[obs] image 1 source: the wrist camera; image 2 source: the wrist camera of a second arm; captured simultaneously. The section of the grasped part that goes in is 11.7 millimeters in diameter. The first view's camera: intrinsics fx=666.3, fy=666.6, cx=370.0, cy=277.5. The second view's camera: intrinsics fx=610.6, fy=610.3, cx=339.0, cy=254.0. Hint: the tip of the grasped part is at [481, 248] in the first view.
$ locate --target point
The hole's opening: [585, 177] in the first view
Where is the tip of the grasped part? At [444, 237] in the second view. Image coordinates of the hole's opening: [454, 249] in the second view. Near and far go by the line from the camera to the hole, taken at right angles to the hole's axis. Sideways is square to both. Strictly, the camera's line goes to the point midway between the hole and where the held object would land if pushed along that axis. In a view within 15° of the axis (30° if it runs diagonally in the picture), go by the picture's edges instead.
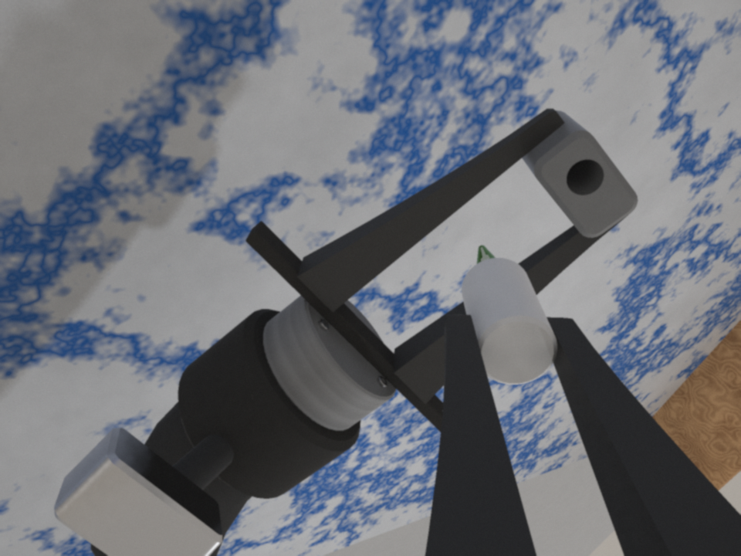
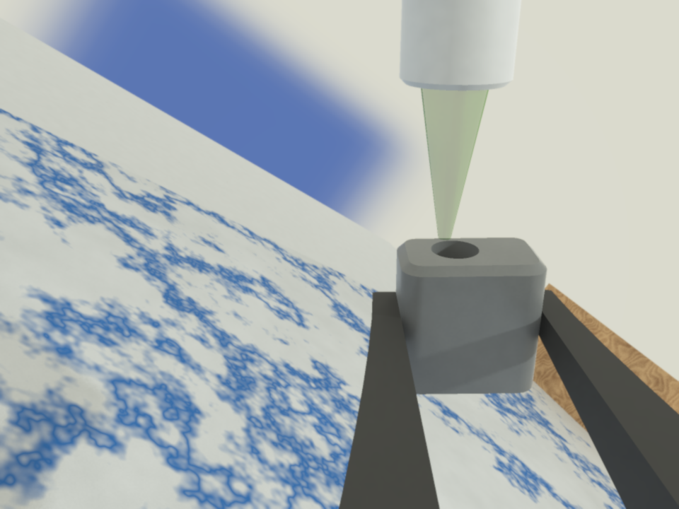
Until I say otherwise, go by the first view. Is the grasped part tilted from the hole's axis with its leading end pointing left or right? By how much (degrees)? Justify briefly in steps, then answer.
Leading end at [481, 248]
50 mm back along its center line: [507, 325]
If it were straight, that would be at [506, 323]
The difference has a component of 0.1 px left
At about 3.99 px/mm, that's 0.1 / 3.99 = 0.0 mm
Its rear end leans asin(0.0 / 50) = 0° that way
So: 0°

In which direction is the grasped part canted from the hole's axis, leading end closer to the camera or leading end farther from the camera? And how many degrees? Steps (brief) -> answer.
Leading end at [481, 248]
50 mm back along its center line: [507, 325]
If it were straight, that would be at [506, 323]
The difference has a component of 2.0 px farther from the camera
At about 3.52 px/mm, that's 2.0 / 3.52 = 0.6 mm
Its rear end leans asin(0.6 / 50) = 1° that way, so its leading end points closer to the camera
So: closer, 1°

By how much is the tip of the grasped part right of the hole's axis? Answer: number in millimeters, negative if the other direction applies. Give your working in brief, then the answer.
Leading end at [481, 248], hole at [585, 177]
Gap along the axis ≈ 18.4 mm
Pushed straight in, it lands at [475, 228]
Its miss has a component of 120.4 px left
Scale that way ≈ 3.06 px/mm
Offset = 120.4 / 3.06 = 39.3 mm
So: -39.3
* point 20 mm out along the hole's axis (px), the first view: [602, 196]
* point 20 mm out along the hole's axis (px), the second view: [459, 173]
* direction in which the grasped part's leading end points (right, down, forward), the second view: [0.00, 0.92, 0.39]
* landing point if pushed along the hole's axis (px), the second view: [439, 323]
